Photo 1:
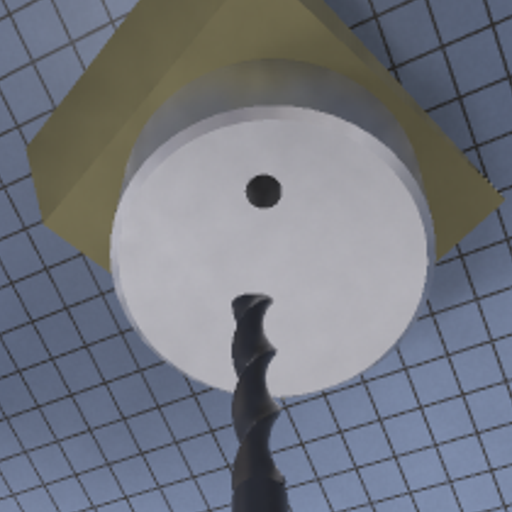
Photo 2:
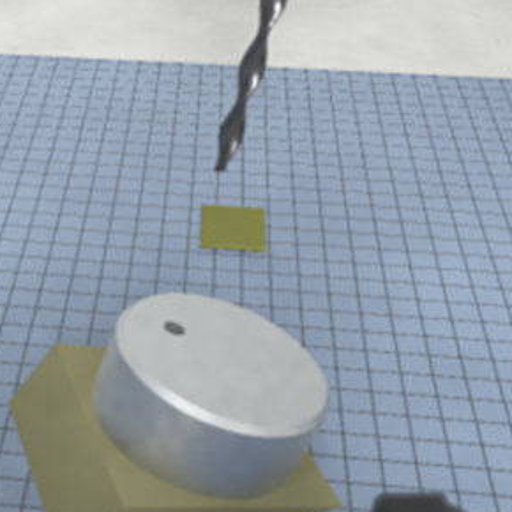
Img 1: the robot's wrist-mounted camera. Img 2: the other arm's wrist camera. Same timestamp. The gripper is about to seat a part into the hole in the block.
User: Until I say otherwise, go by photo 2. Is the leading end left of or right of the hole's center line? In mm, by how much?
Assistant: left, 4 mm

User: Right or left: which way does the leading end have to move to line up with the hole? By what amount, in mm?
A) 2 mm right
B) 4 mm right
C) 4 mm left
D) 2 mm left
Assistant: B
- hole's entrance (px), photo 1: [263, 191]
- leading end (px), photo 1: [252, 301]
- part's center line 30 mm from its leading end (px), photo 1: [257, 437]
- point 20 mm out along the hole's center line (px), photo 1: [263, 258]
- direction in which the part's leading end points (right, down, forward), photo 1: [-0.03, -0.59, 0.81]
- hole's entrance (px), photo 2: [174, 328]
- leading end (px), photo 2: [220, 169]
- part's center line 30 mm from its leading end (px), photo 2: [269, 11]
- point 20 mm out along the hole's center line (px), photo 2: [207, 251]
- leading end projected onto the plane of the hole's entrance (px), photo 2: [157, 321]
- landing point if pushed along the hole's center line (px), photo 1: [255, 166]

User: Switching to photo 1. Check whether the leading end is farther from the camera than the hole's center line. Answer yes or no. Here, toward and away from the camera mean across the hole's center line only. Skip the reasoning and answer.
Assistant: no

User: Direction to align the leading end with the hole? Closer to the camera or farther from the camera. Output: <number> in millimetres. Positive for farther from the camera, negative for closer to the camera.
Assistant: 4
